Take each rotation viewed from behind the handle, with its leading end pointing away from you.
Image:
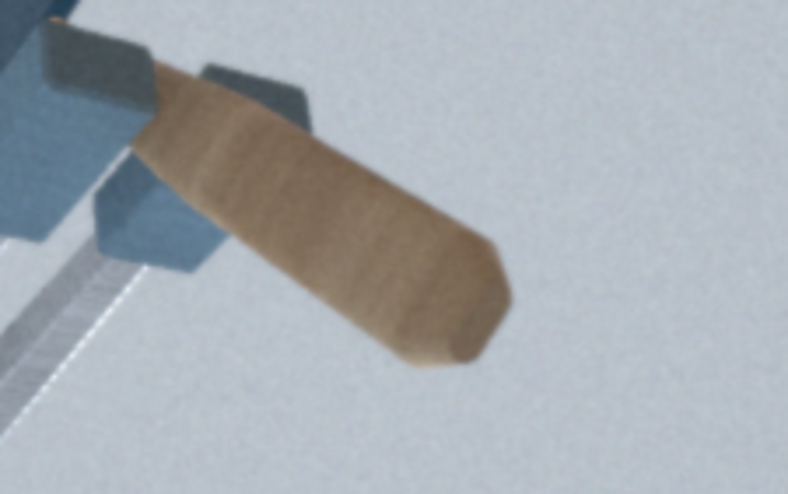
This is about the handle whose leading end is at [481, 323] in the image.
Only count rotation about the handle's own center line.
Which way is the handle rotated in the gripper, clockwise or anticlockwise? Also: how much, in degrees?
16 degrees anticlockwise
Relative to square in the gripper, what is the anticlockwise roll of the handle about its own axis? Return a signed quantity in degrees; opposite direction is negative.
16
